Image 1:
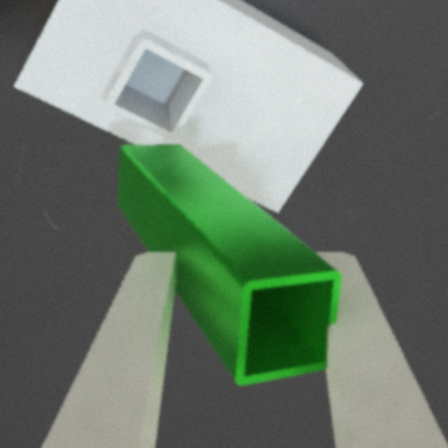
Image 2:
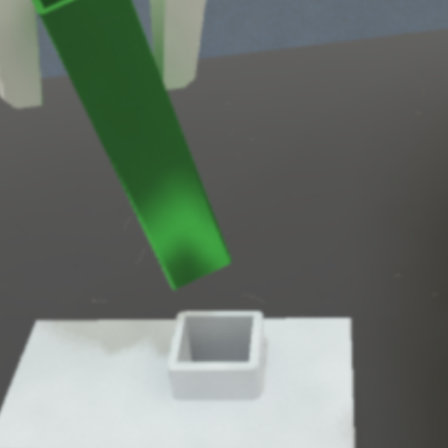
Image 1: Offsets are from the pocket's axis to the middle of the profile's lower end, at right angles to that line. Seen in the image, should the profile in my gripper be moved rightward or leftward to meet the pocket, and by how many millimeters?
Rightward, 3.4 mm
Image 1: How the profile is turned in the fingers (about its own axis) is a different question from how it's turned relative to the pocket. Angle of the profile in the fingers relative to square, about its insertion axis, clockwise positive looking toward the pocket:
+5°
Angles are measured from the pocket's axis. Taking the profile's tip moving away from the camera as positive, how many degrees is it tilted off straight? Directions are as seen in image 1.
7°
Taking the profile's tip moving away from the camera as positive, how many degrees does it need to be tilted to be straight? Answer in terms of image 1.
-7°
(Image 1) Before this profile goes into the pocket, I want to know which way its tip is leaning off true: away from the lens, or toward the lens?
Away from the lens
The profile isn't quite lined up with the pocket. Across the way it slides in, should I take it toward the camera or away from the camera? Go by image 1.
toward
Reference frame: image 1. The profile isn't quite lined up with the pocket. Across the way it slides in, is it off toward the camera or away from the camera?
away
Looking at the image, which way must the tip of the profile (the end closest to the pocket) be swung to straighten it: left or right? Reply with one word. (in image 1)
right
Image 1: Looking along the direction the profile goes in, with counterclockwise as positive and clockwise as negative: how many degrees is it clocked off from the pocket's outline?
24°
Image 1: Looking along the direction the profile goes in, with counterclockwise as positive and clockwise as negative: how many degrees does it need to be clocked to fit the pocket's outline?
-24°
